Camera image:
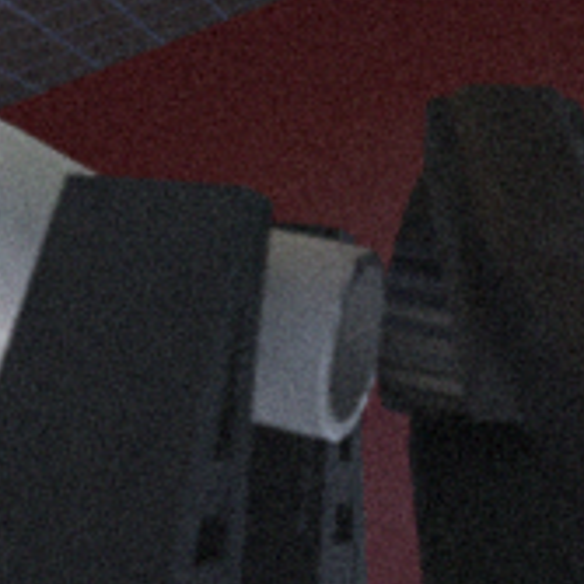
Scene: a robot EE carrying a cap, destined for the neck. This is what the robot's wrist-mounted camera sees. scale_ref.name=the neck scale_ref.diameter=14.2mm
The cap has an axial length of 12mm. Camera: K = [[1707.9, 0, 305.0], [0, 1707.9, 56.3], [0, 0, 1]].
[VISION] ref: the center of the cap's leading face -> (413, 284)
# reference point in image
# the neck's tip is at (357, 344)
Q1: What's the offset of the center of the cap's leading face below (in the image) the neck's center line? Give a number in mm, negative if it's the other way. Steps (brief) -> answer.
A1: Leading end at (413, 284), neck at (357, 344)
Gap along the axis ≈ 2.6 mm
Pushed straight on, it lands at (380, 277)
Its miss has a component of 70.6 px up in the image
Scale that way ≈ 13.51 px/mm
Offset = 70.6 / 13.51 = 5.2 mm
Answer: -5.2

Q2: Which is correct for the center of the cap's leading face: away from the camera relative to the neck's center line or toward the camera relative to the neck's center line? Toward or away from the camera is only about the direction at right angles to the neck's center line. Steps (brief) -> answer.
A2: Leading end at (413, 284), neck at (357, 344)
Gap along the axis ≈ 2.6 mm
Pushed straight on, it lands at (380, 277)
Its miss has a component of 8.7 px away from the camera
Scale that way ≈ 3.74 px/mm
Offset = 8.7 / 3.74 = 2.3 mm
Answer: away

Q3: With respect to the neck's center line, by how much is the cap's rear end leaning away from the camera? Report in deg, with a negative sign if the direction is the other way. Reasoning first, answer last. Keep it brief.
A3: If it were straight, the cap would be seen about 75° from end-on
It's seen about 79° from end-on
Its rear end leans 79 - 75 = 4° away from the camera, so its leading end points toward the camera
Answer: +4

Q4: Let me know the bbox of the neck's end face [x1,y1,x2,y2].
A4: [323, 250, 389, 440]

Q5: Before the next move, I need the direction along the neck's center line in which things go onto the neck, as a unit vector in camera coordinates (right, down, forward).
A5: [-0.93, -0.15, 0.34]

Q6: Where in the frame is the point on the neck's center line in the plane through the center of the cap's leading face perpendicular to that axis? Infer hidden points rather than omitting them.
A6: (391, 352)
